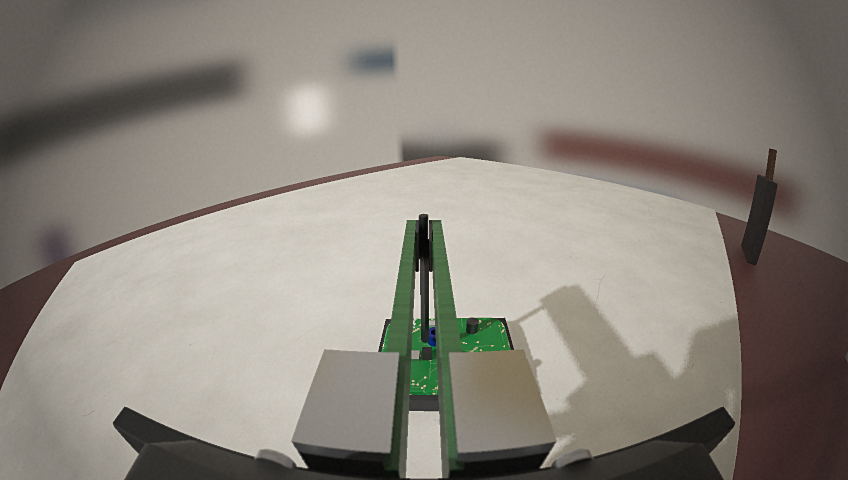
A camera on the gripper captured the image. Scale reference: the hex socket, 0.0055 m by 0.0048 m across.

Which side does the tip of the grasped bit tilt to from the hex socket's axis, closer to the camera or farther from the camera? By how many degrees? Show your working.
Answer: Tip at (425, 340)
50 mm back along its center line: (424, 254)
If it were straight, that would be at (421, 254)
The difference has a component of 0.4 px farther from the camera
At about 1.0 px/mm, that's 0.4 / 1.0 = 0.4 mm
Its tail end leans asin(0.4 / 50) = 0° that way
Answer: 0 deg

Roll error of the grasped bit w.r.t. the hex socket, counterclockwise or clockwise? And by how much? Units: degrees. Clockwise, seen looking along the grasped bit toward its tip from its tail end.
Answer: Unclear from this view: somewhere between 31 deg clockwise and 11 deg counterclockwise. I'd look again from closer, or from another side.

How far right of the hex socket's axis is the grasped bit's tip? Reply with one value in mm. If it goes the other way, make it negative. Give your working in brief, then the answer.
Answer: Tip at (425, 340), hex socket at (435, 332)
Gap along the axis ≈ 2.2 mm
Pushed straight in, it lands at (425, 343)
Its miss has a component of 10.3 px left
Scale that way ≈ 1.86 px/mm
Offset = 10.3 / 1.86 = 5.5 mm
Answer: -5.5

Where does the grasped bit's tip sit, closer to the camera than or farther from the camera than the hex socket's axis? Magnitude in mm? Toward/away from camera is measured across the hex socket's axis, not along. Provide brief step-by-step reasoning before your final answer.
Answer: Tip at (425, 340), hex socket at (435, 332)
Gap along the axis ≈ 2.2 mm
Pushed straight in, it lands at (425, 343)
Its miss has a component of 11.1 px closer to the camera
Scale that way ≈ 1.21 px/mm
Offset = 11.1 / 1.21 = 9.2 mm
Answer: 9.2 mm closer

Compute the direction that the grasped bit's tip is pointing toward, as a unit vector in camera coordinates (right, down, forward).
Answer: [0.01, 0.92, 0.39]

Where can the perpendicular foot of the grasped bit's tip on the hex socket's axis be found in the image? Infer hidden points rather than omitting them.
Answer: (435, 329)
